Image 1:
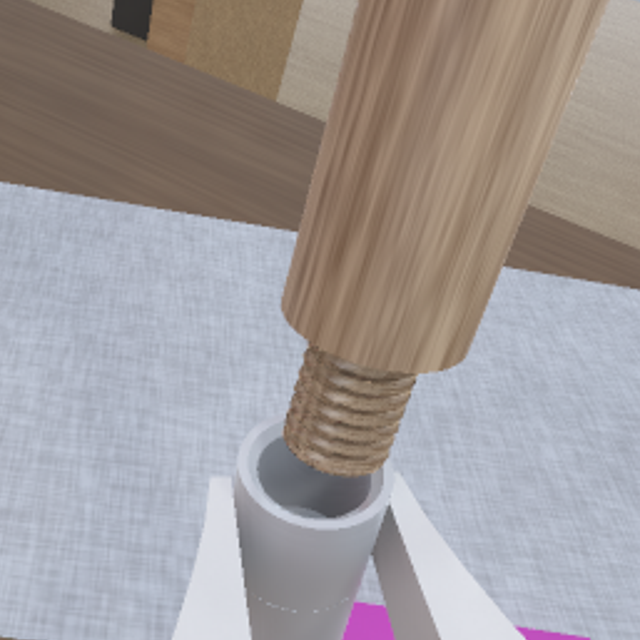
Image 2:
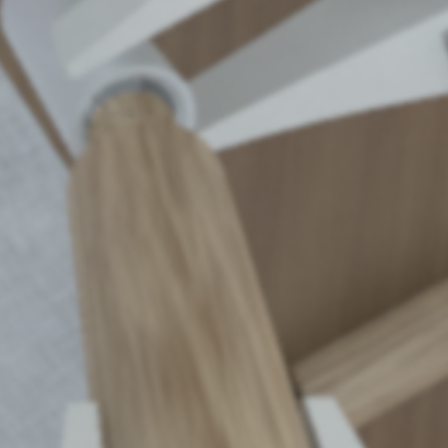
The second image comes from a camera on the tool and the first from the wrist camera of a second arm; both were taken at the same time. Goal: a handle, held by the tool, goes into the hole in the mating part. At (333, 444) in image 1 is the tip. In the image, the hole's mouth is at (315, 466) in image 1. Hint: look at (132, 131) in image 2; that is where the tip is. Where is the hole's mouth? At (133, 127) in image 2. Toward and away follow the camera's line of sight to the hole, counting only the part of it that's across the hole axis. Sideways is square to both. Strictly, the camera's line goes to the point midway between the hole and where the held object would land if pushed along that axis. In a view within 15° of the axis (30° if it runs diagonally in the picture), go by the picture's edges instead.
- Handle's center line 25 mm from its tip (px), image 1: (383, 292)
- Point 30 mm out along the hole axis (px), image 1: (351, 307)
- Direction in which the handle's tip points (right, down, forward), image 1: [-0.14, 0.80, 0.58]
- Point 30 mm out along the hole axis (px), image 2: (191, 214)
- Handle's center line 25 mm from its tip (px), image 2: (147, 205)
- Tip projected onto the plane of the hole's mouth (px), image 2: (125, 120)
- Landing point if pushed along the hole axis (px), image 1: (329, 463)

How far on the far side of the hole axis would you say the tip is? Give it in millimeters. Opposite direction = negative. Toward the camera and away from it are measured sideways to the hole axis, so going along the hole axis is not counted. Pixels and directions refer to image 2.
-2.1

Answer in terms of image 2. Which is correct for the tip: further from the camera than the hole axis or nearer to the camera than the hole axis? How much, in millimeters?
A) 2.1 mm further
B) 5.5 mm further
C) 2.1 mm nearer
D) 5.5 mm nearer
C

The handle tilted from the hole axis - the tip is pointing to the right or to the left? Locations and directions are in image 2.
Right

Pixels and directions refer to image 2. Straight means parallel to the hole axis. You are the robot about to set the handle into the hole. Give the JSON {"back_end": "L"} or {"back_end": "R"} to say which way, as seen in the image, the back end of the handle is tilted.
{"back_end": "L"}

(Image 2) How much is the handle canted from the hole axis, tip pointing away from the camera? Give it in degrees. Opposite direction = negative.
7

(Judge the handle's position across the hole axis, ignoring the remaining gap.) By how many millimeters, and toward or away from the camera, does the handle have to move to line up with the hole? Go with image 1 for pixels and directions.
1.1 mm toward the camera.

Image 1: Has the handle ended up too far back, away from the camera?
Yes
